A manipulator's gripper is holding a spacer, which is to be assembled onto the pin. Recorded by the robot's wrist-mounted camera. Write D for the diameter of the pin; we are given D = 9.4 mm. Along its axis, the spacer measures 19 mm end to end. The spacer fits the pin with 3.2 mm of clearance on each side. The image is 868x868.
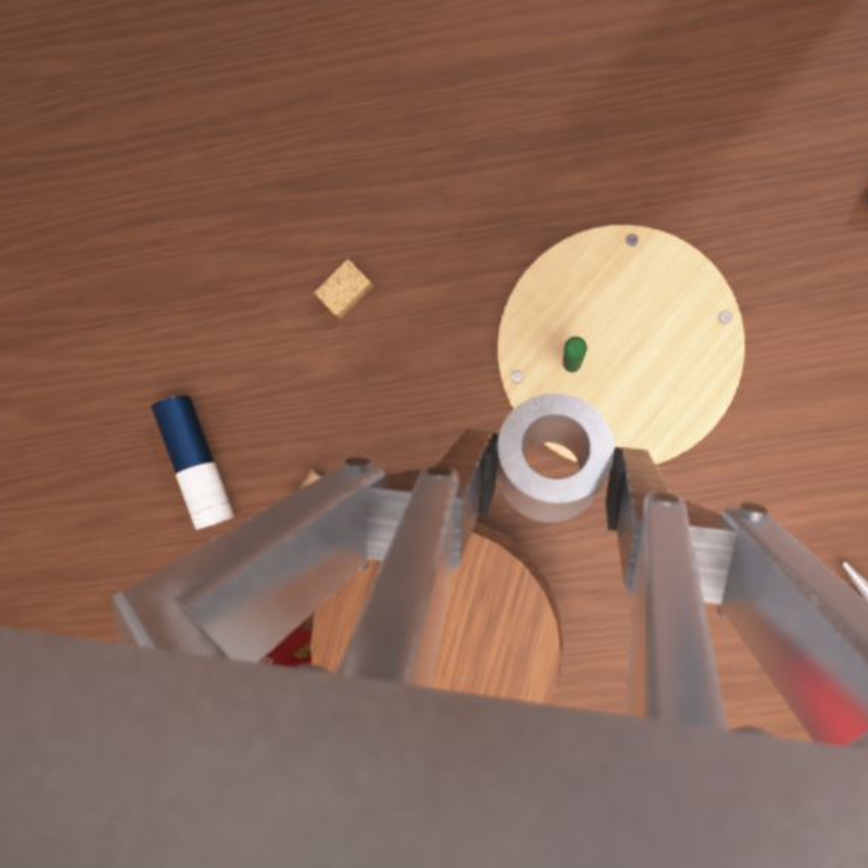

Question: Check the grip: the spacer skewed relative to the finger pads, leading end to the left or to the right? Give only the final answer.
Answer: Left
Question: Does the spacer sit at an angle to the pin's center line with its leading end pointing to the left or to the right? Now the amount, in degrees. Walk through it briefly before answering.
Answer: Leading end at (549, 471)
10 mm back along its center line: (552, 459)
If it were straight, that would be at (548, 474)
The difference has a component of 3.9 px to the right
At about 4.16 px/mm, that's 3.9 / 4.16 = 0.9 mm
Its upper end leans asin(0.9 / 10) = 5° that way, so its leading end points to the left
Final answer: Left, 5 degrees
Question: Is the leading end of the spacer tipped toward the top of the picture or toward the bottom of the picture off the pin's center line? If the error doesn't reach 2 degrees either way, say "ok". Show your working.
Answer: Leading end at (549, 471)
10 mm back along its center line: (552, 459)
If it were straight, that would be at (548, 474)
The difference has a component of 14.9 px toward the top of the picture
At about 4.14 px/mm, that's 14.9 / 4.14 = 3.6 mm
Its upper end leans asin(3.6 / 10) = 21° that way, so its leading end points toward the bottom of the picture
Final answer: Down
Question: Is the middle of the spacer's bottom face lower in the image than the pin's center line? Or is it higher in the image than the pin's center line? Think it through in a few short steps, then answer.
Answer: Leading end at (549, 471), pin at (575, 347)
Gap along the axis ≈ 88.6 mm
Pushed straight on, it lands at (551, 458)
Its miss has a component of 110.9 px toward the bottom of the picture
Scale that way ≈ 2.53 px/mm
Offset = 110.9 / 2.53 = 43.8 mm
Final answer: Lower
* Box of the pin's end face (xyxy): [567, 339, 584, 355]
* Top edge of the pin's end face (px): (575, 339)
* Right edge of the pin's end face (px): (584, 347)
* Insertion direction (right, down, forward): [0.08, -0.02, 1.00]
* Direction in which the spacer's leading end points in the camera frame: [-0.02, 0.34, 0.94]
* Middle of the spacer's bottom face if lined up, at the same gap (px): (586, 299)
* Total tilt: 22 degrees
